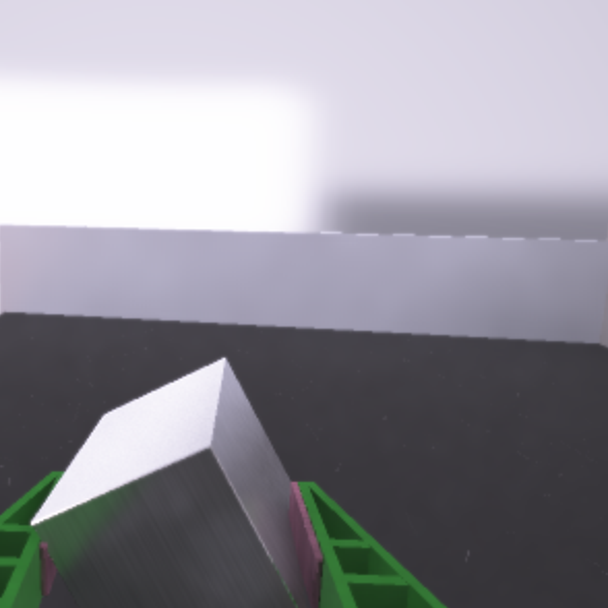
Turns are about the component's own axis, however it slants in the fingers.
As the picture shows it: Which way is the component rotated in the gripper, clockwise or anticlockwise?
Anticlockwise
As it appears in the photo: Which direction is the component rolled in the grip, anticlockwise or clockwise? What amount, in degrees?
Anticlockwise, 29.3 degrees
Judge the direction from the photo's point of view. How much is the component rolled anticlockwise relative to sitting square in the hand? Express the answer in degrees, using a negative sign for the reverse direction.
29.3
